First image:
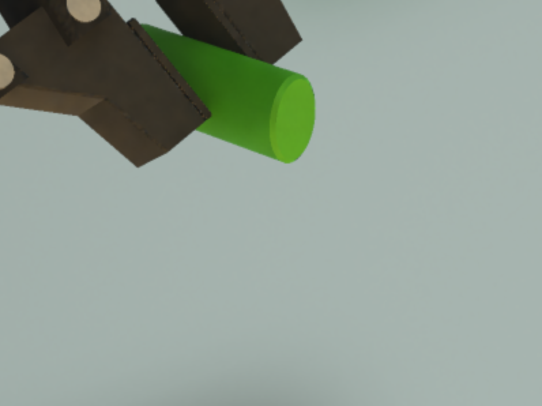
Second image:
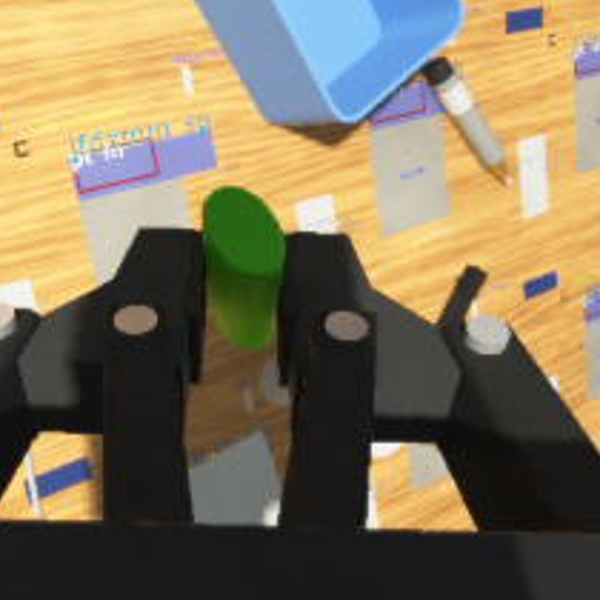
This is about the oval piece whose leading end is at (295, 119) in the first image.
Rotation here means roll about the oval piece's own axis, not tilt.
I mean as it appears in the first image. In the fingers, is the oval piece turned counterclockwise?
no

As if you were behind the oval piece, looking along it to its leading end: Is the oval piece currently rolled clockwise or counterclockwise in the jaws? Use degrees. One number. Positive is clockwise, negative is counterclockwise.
-31
